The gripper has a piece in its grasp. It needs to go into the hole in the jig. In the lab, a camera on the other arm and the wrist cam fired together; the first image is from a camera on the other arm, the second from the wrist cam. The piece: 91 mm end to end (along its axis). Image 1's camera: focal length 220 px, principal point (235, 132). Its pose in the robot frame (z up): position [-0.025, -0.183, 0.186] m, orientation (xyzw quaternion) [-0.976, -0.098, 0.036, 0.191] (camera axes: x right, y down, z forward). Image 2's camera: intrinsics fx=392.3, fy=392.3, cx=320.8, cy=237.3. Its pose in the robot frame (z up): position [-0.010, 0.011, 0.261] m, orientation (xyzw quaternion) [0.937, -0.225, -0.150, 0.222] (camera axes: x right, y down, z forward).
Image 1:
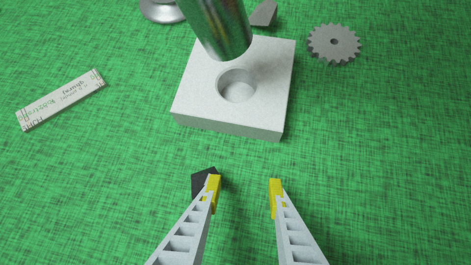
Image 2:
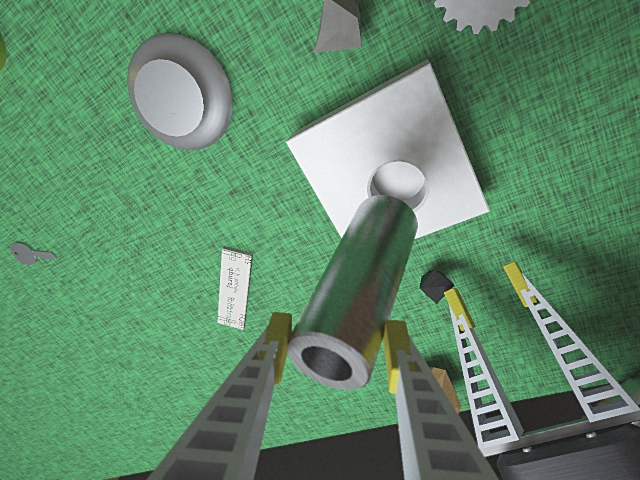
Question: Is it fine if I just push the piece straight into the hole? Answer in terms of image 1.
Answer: Not yet. Tilt the piece's back end 16° right, pivoting on its tip. Shift the piece 4.5 mm right and 3.4 mm closer to the camera. Then slide it straight in.
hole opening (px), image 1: (237, 83)
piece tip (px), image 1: (228, 41)
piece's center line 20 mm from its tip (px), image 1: (217, 17)
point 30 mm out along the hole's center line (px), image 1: (236, 59)
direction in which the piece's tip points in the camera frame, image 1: [0.30, 0.35, 0.89]
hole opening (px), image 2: (397, 189)
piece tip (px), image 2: (386, 221)
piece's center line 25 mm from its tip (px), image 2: (373, 251)
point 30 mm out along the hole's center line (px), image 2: (397, 209)
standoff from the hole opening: 45.2 mm
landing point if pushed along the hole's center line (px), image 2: (388, 189)
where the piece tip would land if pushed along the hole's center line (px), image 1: (231, 80)
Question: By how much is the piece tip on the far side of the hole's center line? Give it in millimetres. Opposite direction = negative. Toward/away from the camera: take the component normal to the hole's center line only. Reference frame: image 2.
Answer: +0.5
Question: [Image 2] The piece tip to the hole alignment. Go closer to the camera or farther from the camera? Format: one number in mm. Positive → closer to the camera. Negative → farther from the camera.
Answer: +0.5
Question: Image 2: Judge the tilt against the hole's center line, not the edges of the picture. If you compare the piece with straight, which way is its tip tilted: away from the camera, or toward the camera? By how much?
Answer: Toward the camera, 11 degrees
